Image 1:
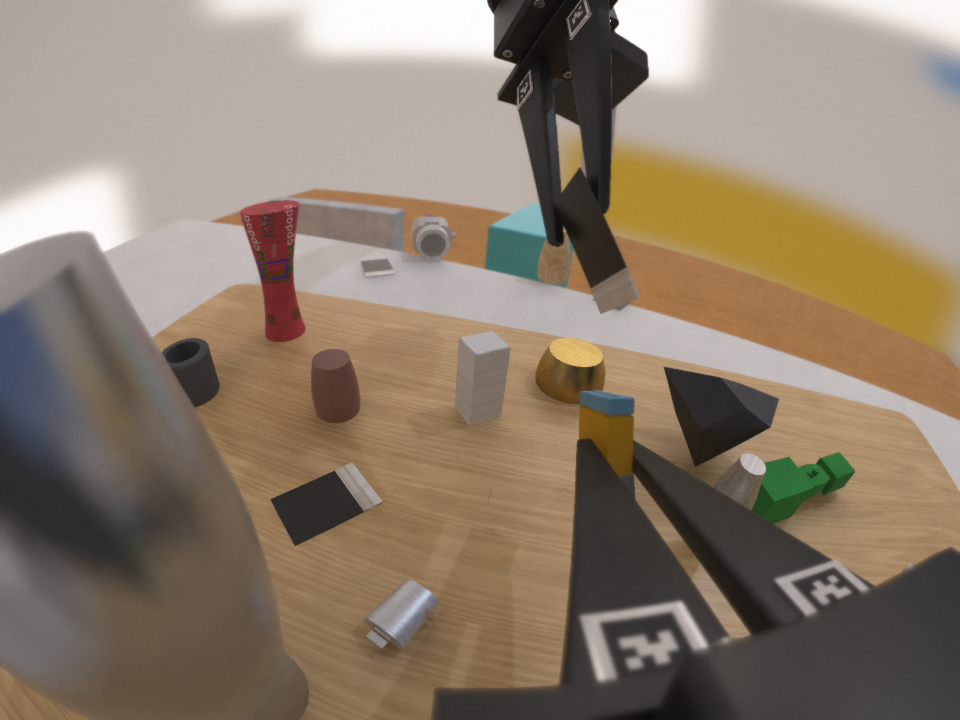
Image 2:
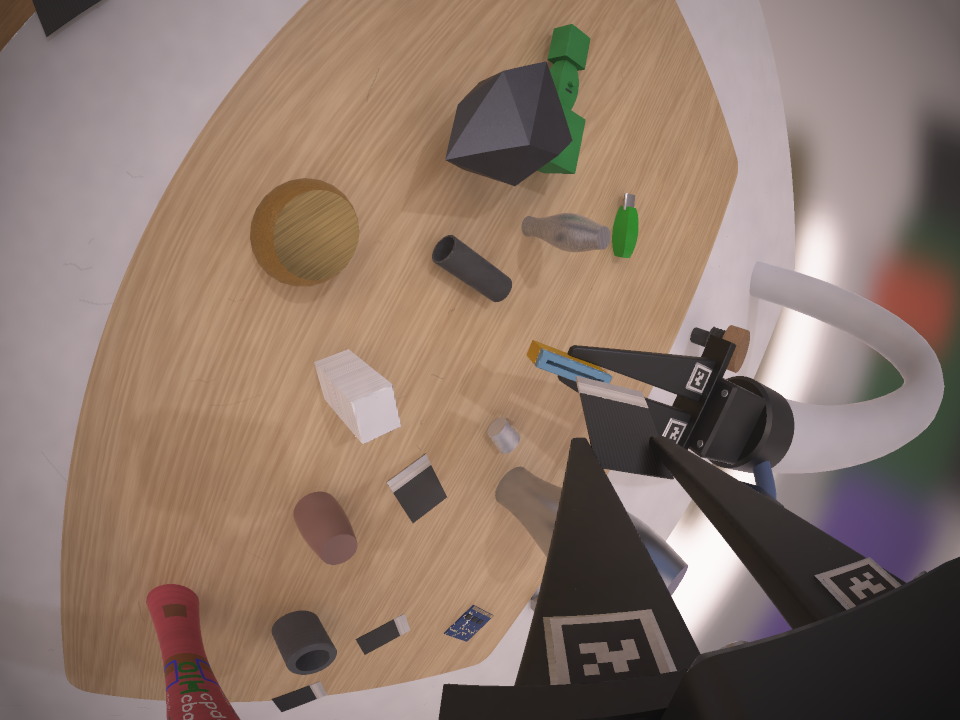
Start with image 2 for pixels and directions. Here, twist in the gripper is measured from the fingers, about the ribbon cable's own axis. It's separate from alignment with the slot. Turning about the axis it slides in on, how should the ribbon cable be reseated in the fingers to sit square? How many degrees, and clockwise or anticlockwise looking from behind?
15.4 degrees anticlockwise
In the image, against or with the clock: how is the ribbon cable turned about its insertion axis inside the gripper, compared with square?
with the clock
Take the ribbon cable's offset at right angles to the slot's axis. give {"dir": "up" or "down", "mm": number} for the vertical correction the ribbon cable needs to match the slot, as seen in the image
{"dir": "down", "mm": 3.2}
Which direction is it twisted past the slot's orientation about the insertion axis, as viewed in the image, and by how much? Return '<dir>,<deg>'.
counterclockwise,7.1
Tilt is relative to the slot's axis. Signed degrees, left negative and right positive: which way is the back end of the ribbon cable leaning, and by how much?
-7.6°
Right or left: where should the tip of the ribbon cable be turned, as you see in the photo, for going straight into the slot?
left
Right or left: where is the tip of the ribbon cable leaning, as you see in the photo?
right
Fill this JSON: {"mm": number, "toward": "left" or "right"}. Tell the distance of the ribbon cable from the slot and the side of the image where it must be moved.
{"mm": 4.4, "toward": "left"}
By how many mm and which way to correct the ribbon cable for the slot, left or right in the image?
4.4 mm left
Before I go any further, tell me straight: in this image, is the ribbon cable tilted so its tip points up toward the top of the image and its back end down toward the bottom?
Yes
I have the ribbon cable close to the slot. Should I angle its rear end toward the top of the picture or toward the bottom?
Top
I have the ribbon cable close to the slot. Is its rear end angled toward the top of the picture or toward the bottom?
Bottom
